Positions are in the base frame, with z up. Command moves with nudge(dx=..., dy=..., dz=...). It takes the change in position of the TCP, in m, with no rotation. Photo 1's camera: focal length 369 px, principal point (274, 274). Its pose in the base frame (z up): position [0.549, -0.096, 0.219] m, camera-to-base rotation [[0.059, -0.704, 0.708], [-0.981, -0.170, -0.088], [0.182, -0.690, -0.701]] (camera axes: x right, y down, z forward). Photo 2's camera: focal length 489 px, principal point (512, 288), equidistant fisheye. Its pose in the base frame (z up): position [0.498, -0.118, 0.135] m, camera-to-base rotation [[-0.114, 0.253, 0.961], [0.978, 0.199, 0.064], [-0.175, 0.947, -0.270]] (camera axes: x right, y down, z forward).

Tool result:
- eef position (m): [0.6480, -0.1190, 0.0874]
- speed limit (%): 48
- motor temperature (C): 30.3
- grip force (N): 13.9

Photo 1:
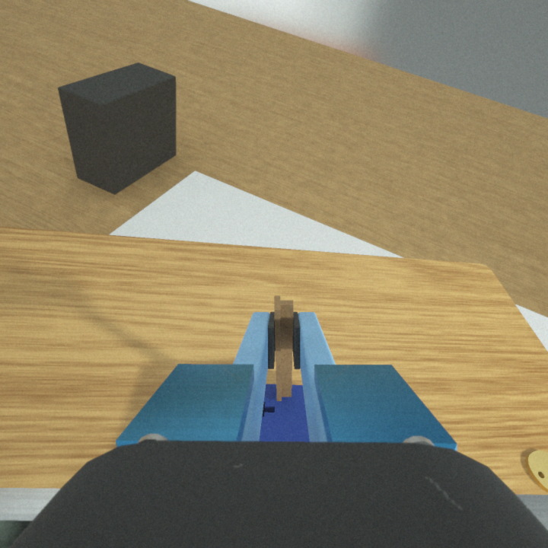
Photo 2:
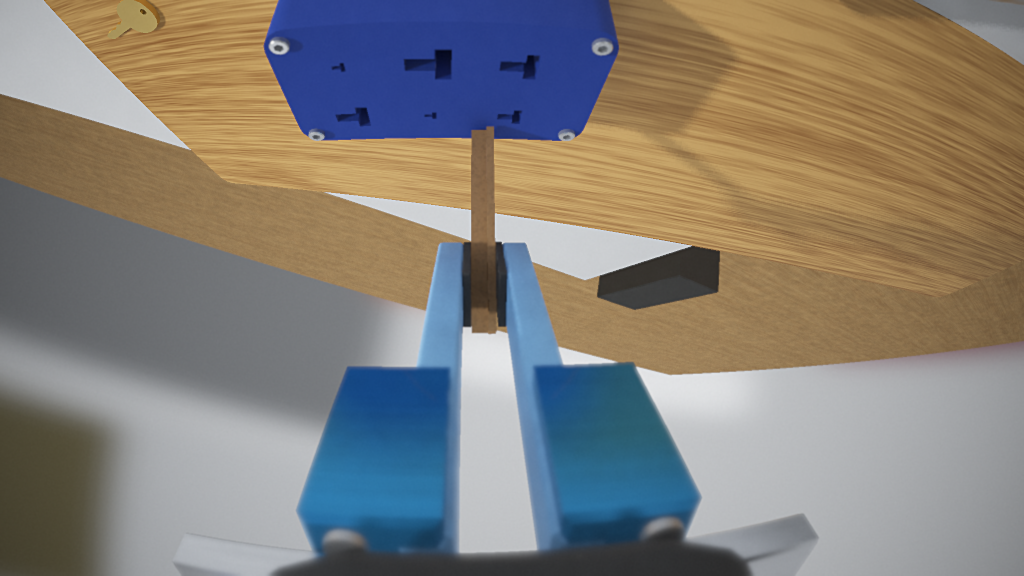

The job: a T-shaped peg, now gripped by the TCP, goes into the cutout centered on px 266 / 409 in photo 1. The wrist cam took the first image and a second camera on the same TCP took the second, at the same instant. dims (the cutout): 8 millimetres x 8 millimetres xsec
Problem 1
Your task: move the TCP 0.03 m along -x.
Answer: nudge(dx=-0.0300, dy=0.0000, dz=0.0000)
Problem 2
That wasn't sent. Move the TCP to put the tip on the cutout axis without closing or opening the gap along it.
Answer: nudge(dx=-0.0077, dy=0.0083, dz=-0.0018)
